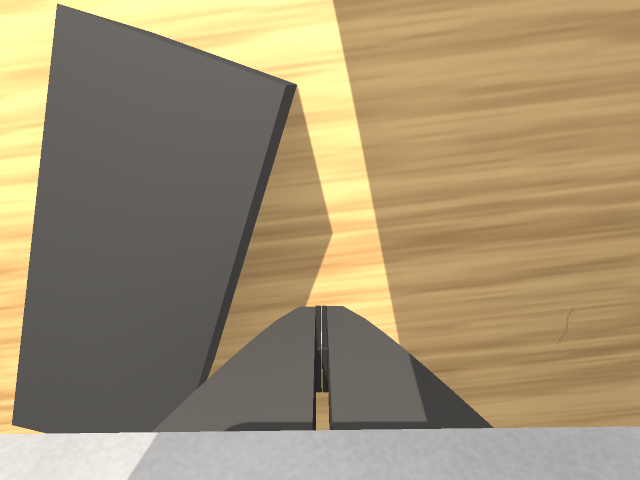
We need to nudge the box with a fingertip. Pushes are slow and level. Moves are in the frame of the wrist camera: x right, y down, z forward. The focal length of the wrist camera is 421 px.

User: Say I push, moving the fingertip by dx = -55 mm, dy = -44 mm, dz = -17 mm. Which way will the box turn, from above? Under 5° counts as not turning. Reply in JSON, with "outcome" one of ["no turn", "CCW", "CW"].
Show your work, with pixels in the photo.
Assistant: The push goes from [321, 325] to [113, 168].
In the photo, it goes mostly left.
The center of mass is at [163, 243]. Projected to the push's height, it's at [154, 253].
The push's line passes above the center of mass.
Pushing left, above the center of mass, turns it counterclockwise.
Answer: {"outcome": "CCW"}
